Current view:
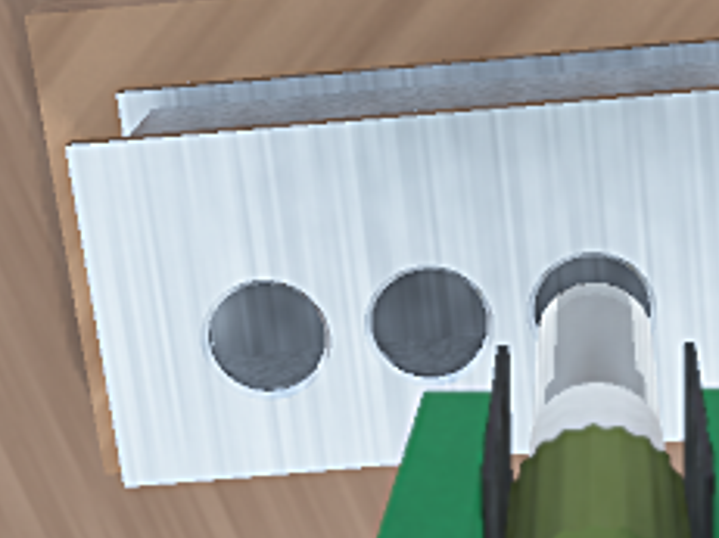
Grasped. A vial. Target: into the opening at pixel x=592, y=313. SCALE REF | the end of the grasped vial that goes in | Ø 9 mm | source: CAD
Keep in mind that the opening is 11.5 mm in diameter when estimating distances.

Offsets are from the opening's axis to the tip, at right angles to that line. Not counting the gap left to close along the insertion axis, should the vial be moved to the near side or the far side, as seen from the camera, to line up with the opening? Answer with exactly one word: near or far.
far
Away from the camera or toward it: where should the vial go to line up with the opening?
Away from it
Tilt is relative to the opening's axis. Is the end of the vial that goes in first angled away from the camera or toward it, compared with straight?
away
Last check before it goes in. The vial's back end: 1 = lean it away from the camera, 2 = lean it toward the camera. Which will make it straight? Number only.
1
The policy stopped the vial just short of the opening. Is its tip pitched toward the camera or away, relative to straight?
Its tip is pitched away from the camera.
